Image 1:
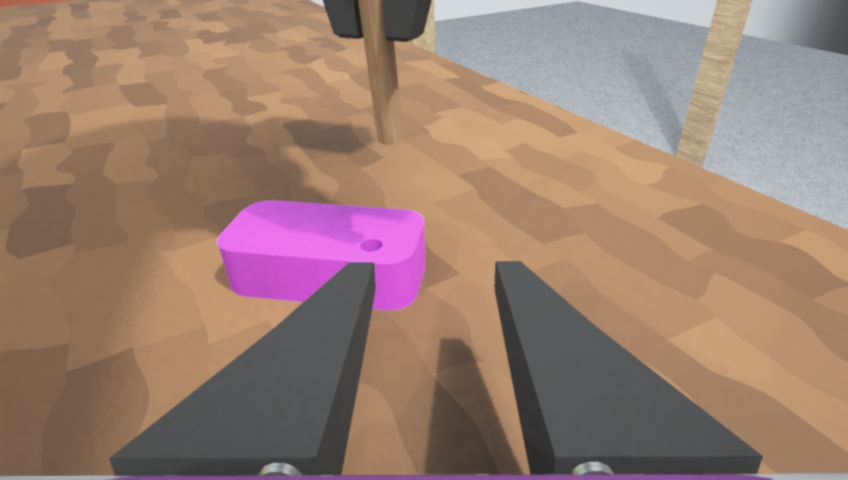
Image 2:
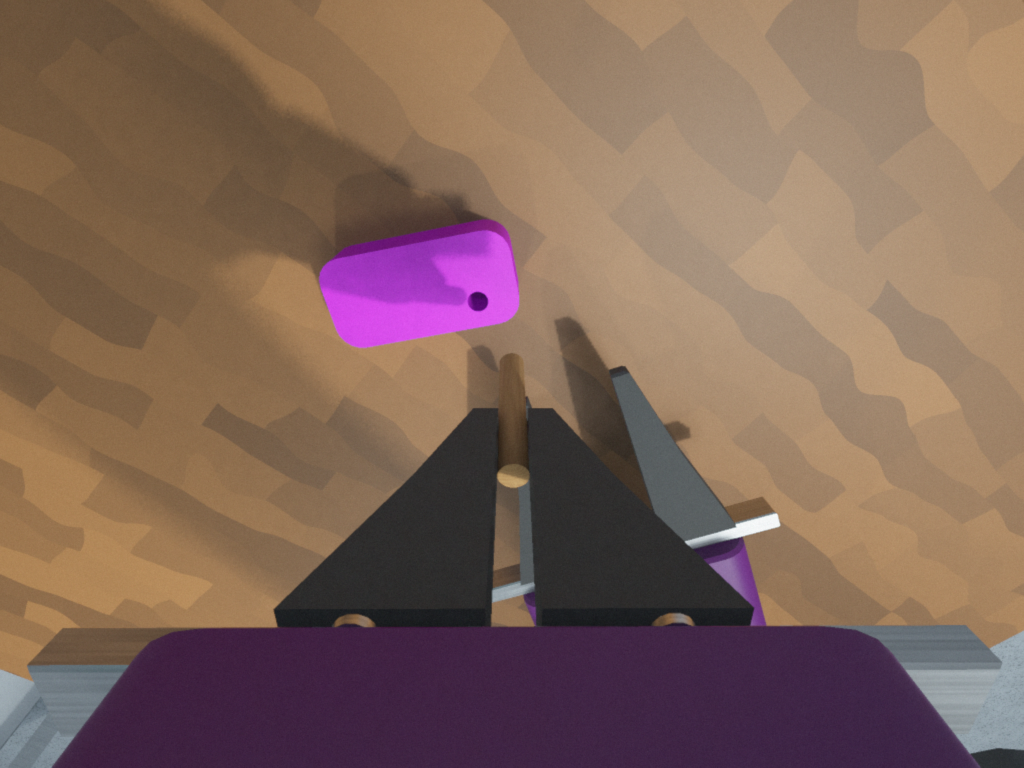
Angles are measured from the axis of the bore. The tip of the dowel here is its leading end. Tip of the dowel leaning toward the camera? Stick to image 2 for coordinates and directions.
Yes
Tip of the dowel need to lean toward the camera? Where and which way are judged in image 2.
No
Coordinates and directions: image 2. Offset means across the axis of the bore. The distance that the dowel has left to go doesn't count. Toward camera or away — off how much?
3.5 mm away from the camera.
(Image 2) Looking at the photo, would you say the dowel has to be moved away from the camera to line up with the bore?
No
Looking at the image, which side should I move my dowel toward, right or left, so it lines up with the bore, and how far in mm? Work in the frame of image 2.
Left, 11.4 mm
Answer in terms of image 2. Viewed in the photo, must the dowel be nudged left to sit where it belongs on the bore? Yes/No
Yes
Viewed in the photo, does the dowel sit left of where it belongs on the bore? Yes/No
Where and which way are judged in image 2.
No
